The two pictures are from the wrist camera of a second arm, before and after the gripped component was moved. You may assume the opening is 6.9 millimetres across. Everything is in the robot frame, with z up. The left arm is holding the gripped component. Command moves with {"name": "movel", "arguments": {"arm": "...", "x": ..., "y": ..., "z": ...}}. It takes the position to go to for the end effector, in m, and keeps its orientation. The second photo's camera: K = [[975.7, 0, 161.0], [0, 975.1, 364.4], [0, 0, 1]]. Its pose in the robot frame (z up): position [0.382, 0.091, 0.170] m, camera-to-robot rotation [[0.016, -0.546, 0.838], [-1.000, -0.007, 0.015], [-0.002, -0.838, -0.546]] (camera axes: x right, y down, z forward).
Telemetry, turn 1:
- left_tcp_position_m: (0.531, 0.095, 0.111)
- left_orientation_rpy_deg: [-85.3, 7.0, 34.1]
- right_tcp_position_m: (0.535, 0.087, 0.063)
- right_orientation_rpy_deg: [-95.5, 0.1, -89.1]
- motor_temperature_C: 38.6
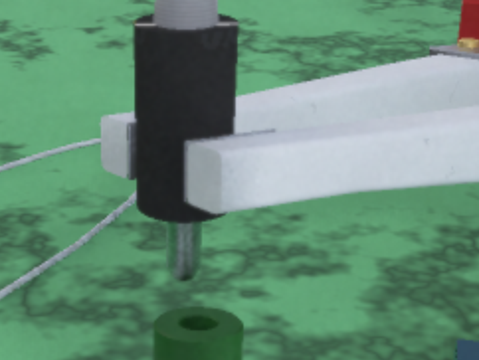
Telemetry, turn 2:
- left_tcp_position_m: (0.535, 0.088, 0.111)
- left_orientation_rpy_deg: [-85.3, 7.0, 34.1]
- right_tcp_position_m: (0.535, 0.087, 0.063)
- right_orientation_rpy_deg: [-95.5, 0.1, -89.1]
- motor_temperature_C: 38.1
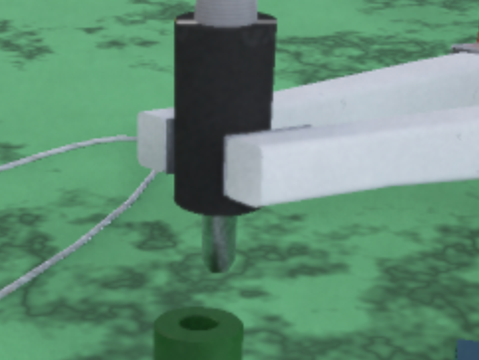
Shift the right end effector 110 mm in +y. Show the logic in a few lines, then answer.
Now at (0.535, 0.087, 0.063)
Move by (0.000, 0.110, 0.000)
x: 0.535 + 0.000 = 0.535
y: 0.087 + 0.110 = 0.197
z: 0.063 + 0.000 = 0.063
Answer: {"name": "movel", "arguments": {"arm": "right", "x": 0.535, "y": 0.197, "z": 0.063}}
